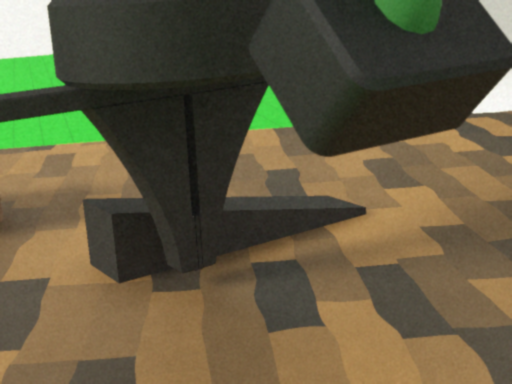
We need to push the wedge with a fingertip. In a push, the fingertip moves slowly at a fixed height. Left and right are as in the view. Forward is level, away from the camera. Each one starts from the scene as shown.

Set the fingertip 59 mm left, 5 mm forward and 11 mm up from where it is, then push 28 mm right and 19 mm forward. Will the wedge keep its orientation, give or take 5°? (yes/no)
yes

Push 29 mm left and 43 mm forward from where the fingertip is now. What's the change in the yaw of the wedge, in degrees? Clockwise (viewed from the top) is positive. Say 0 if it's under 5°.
36

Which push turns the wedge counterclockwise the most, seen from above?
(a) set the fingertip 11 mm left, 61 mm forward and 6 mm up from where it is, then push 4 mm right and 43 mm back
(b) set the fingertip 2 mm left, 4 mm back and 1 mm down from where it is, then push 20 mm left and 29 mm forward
(a)

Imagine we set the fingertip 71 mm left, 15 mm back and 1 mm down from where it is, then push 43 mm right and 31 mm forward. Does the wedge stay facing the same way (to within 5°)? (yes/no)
yes

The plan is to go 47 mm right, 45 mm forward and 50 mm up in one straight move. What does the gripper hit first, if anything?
Nothing

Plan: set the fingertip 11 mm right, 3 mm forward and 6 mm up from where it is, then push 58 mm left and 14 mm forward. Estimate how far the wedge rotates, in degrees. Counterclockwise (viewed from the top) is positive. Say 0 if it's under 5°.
-22

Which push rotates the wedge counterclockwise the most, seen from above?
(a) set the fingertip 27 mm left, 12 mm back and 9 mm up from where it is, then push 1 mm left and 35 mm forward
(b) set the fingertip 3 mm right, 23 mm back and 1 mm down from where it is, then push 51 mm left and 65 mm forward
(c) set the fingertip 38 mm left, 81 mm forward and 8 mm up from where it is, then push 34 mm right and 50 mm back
(c)

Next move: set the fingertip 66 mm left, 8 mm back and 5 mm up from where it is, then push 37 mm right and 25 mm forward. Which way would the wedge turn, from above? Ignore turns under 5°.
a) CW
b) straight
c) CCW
b

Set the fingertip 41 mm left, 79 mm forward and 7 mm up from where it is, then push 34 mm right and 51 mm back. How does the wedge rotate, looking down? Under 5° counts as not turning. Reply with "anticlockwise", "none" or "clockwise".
anticlockwise

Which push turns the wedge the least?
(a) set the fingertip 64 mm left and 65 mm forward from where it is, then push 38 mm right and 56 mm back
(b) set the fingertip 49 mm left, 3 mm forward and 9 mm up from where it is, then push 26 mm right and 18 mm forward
(b)

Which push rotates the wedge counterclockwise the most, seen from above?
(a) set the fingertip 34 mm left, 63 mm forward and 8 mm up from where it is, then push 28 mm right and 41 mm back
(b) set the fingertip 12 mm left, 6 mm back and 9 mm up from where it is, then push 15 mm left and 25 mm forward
(a)
